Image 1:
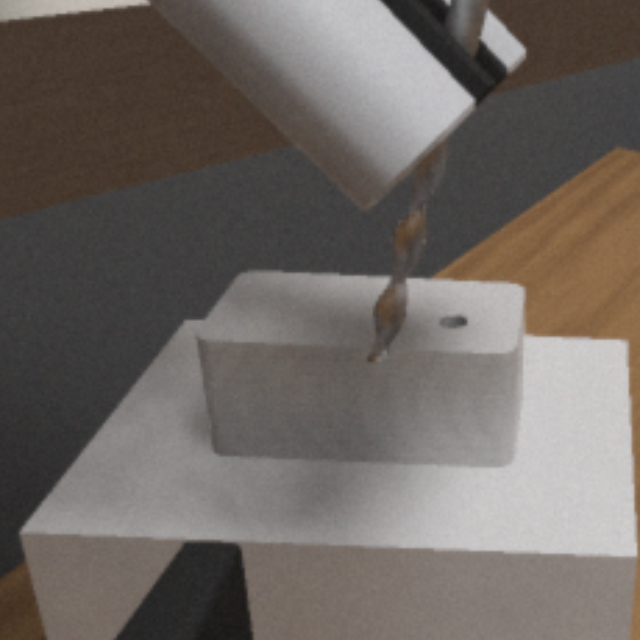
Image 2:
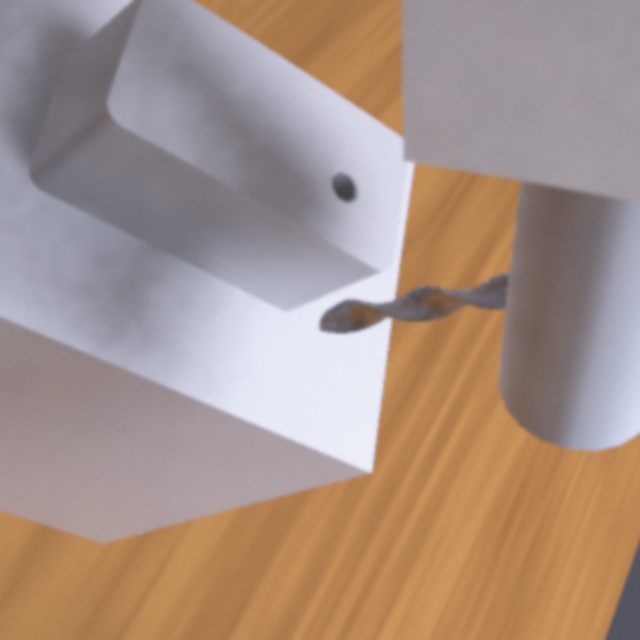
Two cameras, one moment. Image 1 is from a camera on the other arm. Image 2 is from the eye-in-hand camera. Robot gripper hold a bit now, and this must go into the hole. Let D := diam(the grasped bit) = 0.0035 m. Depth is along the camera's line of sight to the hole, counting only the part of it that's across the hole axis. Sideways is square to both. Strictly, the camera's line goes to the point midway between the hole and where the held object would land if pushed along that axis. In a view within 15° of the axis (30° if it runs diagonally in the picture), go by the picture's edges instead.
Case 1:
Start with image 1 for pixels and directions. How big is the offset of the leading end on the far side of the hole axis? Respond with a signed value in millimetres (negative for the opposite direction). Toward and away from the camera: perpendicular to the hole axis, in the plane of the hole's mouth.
-21.4
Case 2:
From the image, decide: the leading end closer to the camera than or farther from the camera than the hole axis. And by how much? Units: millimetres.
21.4 mm closer
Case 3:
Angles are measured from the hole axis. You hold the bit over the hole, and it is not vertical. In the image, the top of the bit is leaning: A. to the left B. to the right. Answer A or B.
B
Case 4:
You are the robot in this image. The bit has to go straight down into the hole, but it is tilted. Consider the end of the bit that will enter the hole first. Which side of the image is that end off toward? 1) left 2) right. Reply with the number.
1
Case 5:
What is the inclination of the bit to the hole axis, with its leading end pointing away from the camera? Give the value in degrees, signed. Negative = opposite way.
4
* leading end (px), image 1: (378, 355)
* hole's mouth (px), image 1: (453, 319)
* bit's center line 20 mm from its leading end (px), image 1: (419, 197)
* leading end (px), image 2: (326, 319)
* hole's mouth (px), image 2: (345, 186)
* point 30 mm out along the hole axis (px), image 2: (544, 90)
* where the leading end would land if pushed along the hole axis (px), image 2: (280, 339)
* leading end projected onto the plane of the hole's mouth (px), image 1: (381, 413)
